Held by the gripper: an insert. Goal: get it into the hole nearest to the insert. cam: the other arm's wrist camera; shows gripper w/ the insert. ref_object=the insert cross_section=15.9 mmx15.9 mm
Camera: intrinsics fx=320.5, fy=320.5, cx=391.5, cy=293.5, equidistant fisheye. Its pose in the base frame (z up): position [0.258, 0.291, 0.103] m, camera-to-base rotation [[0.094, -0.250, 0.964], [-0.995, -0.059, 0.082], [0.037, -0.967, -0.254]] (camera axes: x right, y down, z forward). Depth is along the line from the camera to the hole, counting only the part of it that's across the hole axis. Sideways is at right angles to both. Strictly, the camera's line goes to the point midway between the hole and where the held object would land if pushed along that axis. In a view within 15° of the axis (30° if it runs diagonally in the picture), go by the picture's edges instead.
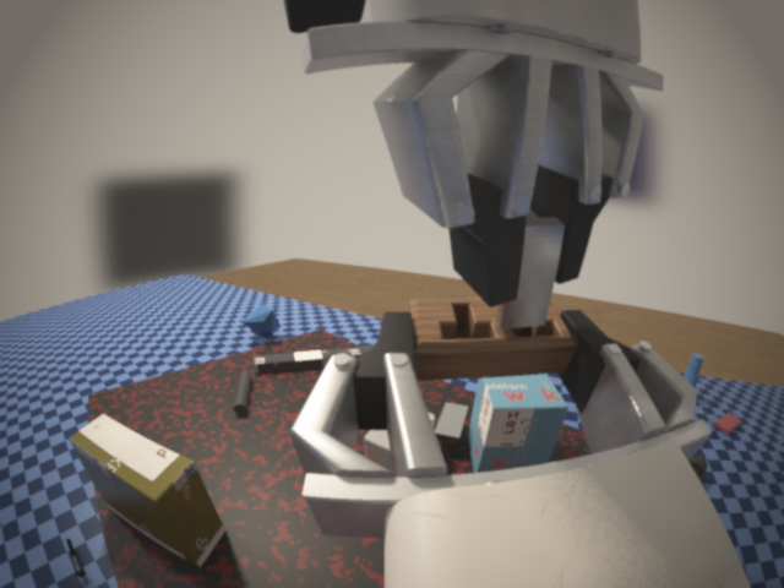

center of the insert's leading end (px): [516, 312]
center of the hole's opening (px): [531, 318]
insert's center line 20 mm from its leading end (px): [523, 262]
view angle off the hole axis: 54°
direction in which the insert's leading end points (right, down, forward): [0.10, 0.81, 0.58]
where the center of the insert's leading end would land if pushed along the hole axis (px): [514, 318]
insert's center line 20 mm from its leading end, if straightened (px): [529, 262]

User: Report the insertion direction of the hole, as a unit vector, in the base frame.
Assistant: [0.36, 0.00, -0.93]

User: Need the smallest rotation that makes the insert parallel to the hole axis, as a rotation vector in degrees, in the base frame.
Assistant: [5, 0, 2]

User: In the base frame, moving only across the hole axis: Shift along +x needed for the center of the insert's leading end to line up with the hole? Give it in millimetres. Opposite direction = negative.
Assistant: 0.5

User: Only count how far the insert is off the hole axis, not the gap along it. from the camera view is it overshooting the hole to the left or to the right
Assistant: to the left

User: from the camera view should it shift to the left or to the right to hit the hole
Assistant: to the right

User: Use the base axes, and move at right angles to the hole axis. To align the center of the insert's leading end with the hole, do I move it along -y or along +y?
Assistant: -y

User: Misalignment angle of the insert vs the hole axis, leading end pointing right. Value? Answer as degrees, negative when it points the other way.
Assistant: 5

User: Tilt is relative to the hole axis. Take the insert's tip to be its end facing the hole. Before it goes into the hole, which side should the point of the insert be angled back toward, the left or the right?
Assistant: It should be angled back toward the left.
